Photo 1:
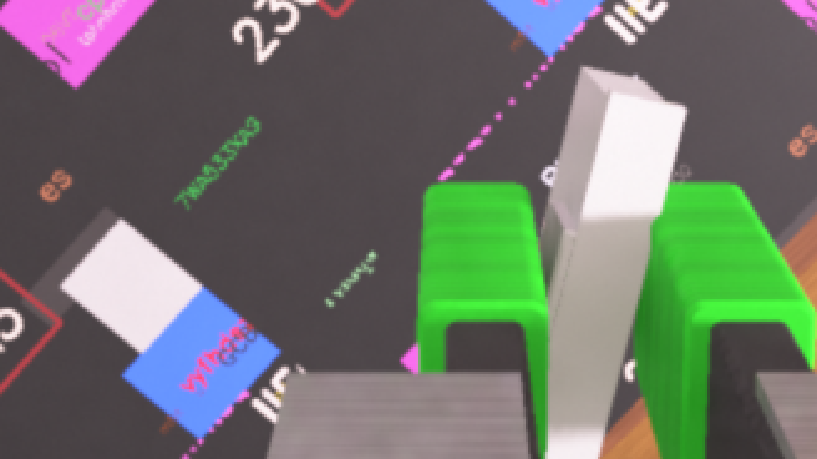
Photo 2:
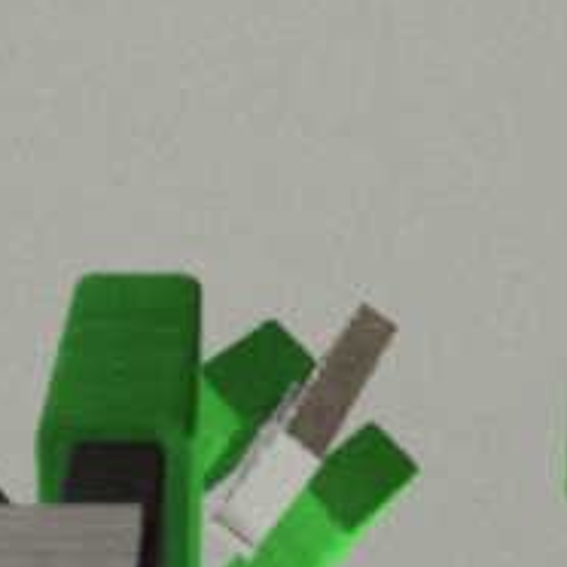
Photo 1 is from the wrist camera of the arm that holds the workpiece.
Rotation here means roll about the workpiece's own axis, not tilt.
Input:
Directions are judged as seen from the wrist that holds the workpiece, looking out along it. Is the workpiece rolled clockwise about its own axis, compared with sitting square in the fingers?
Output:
Yes

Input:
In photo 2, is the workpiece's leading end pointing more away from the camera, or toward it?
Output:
Toward
